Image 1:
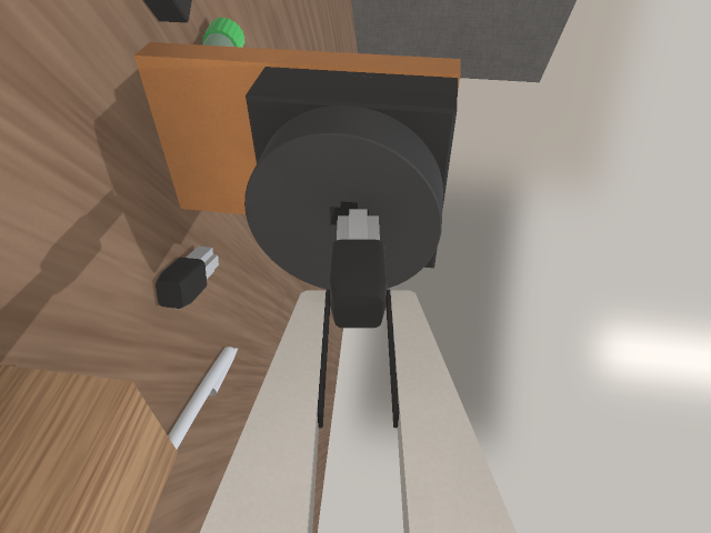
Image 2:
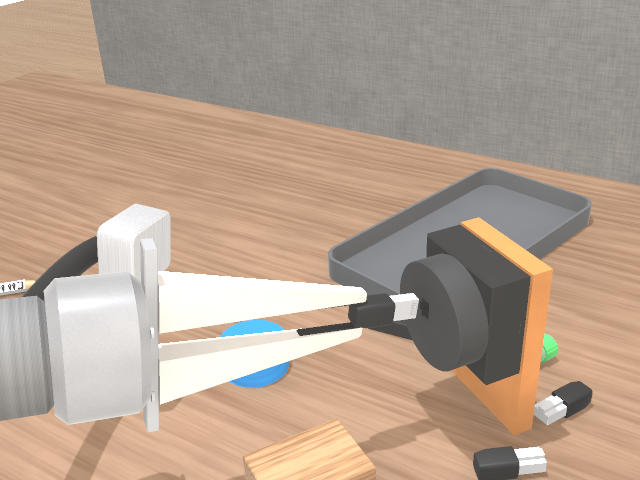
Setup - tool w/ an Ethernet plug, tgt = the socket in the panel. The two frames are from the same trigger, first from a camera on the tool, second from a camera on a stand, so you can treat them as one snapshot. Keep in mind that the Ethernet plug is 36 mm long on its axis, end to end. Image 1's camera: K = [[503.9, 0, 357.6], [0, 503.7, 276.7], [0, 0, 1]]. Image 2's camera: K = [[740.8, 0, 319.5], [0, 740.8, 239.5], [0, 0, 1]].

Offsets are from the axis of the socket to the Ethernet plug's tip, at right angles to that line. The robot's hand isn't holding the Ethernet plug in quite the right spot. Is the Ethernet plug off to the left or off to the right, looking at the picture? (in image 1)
It's off to the right.
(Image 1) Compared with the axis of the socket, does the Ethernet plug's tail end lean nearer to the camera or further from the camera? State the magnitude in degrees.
nearer, 5 degrees
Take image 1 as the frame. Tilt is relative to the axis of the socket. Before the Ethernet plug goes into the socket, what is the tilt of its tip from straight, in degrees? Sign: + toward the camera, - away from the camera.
-5°
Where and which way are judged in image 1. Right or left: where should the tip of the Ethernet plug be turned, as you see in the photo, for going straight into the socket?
right
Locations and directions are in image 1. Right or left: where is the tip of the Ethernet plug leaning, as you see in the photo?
left
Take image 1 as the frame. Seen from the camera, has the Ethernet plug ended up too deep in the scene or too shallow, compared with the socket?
Too shallow
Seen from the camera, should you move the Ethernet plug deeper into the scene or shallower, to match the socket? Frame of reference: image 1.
Deeper
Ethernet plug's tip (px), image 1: [358, 224]
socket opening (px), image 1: [349, 217]
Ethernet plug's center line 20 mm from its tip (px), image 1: [358, 269]
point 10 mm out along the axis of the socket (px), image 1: [343, 238]
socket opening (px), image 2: [425, 309]
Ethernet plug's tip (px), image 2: [414, 305]
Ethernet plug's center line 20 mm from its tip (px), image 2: [380, 309]
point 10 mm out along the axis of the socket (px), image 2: [408, 315]
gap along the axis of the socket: 5.4 mm
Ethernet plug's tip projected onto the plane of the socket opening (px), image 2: [423, 302]
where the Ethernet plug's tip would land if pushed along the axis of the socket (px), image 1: [360, 213]
